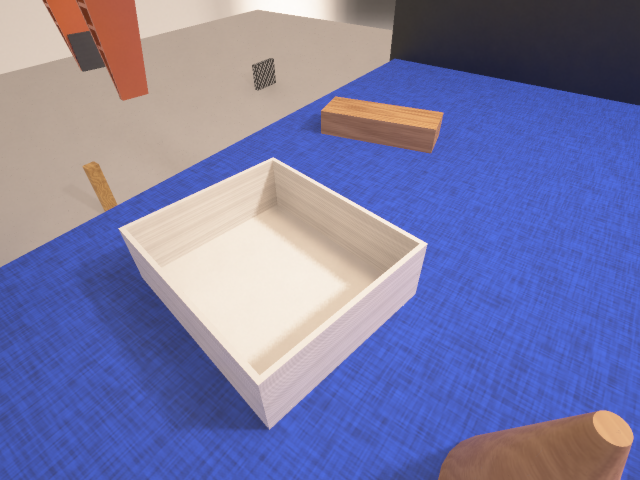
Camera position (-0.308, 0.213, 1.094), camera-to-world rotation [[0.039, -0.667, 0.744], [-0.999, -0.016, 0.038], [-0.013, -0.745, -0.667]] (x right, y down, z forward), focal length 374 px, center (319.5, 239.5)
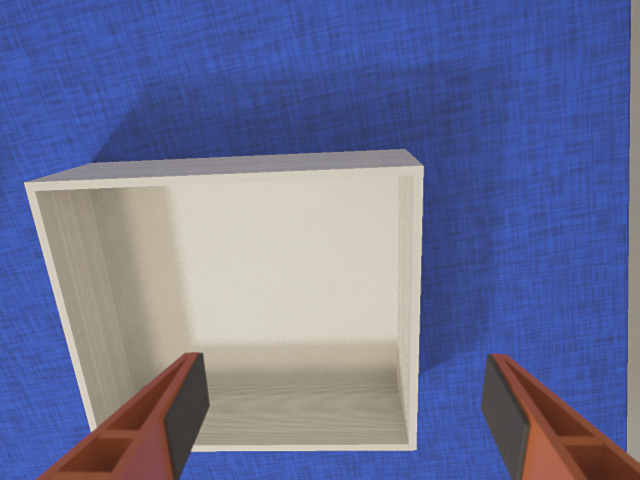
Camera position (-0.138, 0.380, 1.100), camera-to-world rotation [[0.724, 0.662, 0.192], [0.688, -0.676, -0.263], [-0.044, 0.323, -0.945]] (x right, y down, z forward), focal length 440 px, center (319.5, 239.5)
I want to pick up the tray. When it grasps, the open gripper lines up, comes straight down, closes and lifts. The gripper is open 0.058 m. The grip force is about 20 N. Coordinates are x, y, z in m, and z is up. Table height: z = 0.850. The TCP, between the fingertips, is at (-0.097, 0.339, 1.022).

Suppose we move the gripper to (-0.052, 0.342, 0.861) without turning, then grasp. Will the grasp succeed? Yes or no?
Yes

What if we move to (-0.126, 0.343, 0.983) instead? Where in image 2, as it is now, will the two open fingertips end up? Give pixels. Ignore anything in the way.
(176, 224) and (383, 222)
